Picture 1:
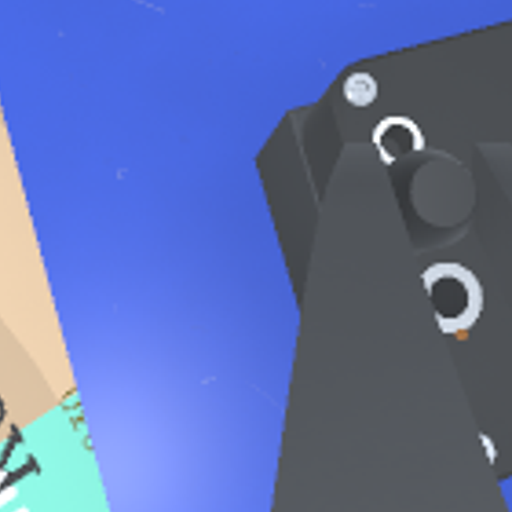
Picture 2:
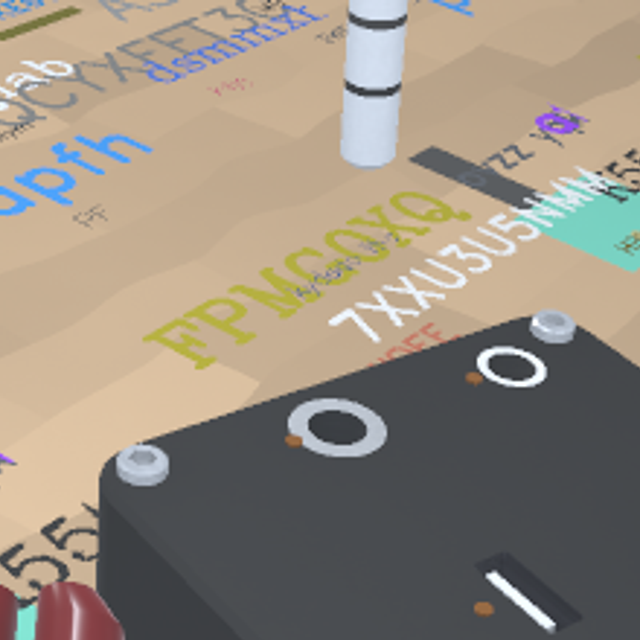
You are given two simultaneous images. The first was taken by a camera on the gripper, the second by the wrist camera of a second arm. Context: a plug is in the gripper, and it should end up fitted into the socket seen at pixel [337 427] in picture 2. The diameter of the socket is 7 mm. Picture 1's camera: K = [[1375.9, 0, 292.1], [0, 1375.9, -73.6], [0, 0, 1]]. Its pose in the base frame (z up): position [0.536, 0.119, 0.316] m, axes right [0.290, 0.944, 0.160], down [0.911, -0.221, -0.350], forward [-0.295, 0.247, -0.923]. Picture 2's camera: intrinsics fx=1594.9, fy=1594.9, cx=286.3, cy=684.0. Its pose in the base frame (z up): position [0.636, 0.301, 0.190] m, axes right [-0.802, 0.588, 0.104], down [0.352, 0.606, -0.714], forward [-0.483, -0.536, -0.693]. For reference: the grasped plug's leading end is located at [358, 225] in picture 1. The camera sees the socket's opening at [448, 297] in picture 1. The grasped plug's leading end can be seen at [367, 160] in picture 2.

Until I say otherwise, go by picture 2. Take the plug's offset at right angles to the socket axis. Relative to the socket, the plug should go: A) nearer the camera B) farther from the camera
A

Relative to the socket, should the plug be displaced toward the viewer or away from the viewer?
Toward the viewer

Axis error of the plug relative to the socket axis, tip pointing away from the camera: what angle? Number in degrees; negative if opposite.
1

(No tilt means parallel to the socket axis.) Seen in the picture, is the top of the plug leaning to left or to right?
left

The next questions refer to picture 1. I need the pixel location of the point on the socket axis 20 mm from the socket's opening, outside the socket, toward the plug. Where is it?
[482, 284]

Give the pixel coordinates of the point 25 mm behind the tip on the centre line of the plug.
[393, 212]

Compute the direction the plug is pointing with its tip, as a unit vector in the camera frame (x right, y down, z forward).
[-0.15, 0.28, 0.95]

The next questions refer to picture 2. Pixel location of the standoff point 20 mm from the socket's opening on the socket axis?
[361, 273]

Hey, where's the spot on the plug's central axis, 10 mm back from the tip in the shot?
[373, 76]

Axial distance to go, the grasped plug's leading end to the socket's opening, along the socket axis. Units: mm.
22 mm

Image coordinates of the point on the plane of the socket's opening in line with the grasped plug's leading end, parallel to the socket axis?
[342, 328]

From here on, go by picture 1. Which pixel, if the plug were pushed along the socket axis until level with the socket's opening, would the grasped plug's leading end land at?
[331, 245]

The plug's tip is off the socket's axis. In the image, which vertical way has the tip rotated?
Up

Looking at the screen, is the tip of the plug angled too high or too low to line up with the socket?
Too high
